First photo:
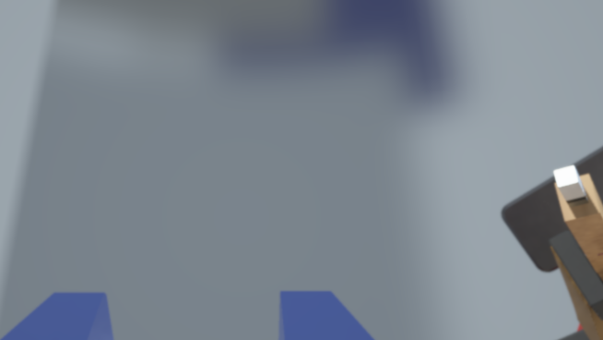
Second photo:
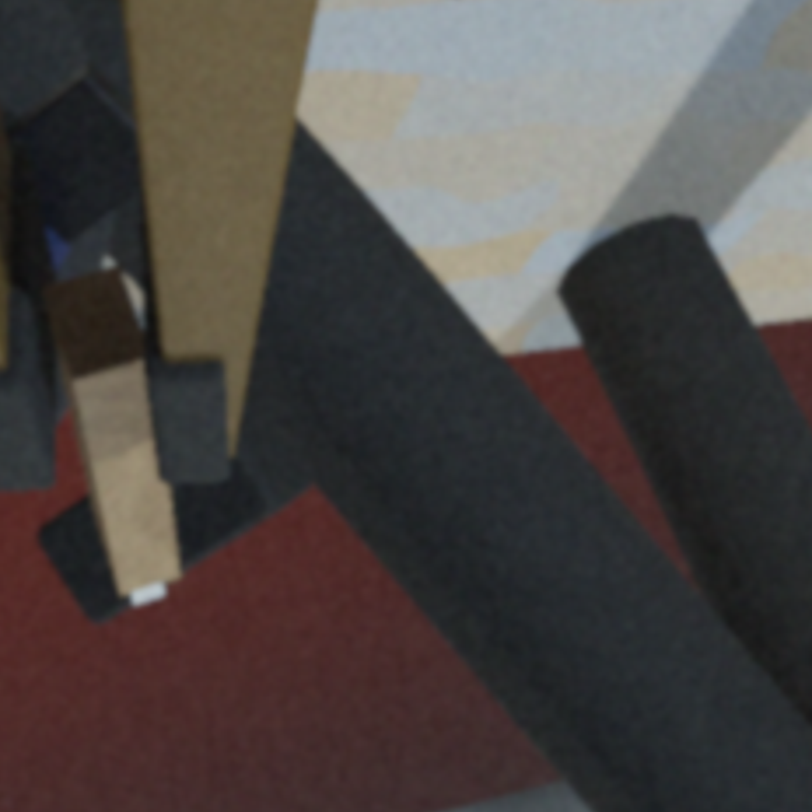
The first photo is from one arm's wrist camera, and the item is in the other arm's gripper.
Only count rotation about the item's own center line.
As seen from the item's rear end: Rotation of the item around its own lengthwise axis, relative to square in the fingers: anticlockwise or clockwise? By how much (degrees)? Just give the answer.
anticlockwise, 16.4°
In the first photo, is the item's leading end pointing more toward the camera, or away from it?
toward
